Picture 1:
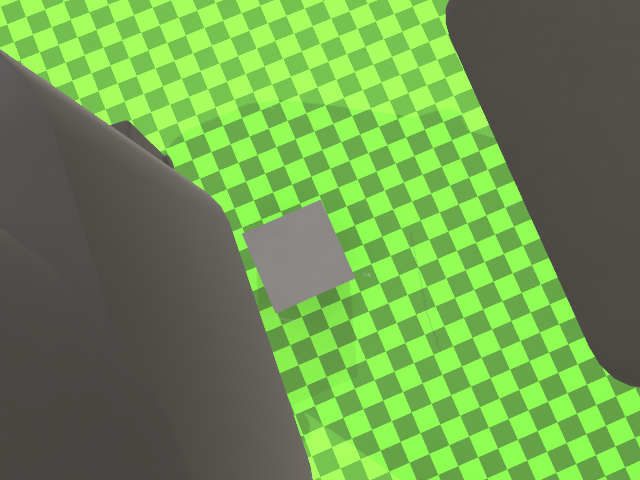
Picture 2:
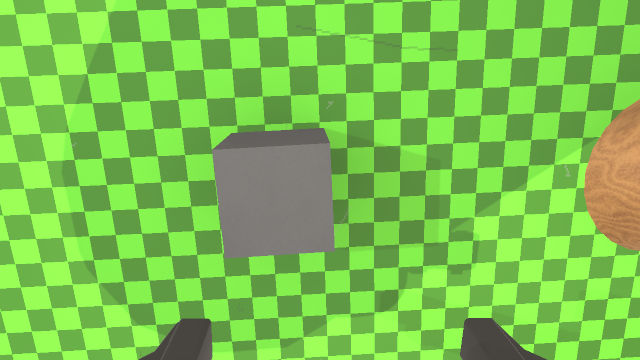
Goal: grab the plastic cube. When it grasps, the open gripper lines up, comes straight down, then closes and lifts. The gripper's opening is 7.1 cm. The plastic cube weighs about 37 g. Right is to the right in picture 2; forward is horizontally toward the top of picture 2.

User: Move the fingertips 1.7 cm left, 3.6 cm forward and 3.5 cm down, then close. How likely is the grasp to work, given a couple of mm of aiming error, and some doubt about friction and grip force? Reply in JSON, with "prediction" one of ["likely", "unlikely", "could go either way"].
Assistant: {"prediction": "likely"}
